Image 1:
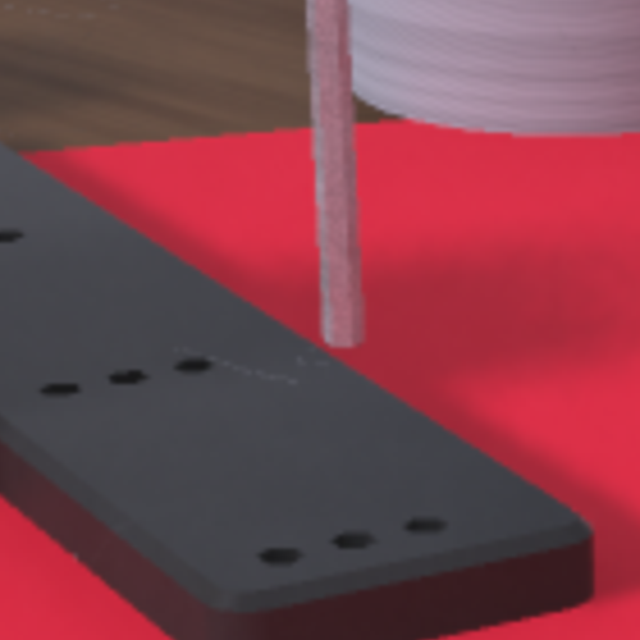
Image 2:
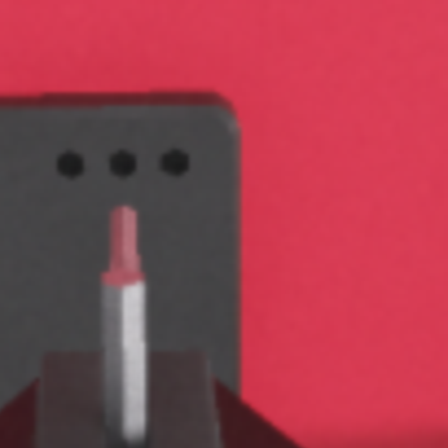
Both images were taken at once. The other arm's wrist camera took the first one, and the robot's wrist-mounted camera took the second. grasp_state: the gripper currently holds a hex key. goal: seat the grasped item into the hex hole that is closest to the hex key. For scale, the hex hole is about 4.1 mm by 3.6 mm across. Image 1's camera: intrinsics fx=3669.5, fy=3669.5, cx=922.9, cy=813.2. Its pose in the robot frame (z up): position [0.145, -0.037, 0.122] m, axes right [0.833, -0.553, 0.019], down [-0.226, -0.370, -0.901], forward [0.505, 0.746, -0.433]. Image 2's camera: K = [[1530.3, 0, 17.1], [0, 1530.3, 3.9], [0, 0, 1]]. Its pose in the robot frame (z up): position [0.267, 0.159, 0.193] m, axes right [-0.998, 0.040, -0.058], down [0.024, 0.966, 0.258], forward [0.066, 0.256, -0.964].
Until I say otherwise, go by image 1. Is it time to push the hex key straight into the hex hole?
Yes. It's lined up and straight, so slide it straight in.
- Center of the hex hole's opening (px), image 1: (354, 540)
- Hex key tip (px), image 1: (344, 343)
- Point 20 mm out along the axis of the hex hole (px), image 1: (342, 314)
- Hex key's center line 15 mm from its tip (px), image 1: (335, 166)
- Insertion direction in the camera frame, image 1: [-0.02, 0.90, 0.43]
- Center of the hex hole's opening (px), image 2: (122, 163)
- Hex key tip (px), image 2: (123, 217)
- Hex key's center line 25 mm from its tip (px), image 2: (125, 313)
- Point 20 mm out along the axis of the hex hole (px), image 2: (124, 225)
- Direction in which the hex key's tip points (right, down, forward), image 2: [0.06, -0.26, 0.96]
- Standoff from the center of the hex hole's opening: 0.017 m
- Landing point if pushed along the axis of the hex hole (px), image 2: (122, 164)
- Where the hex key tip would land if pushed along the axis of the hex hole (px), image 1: (354, 540)
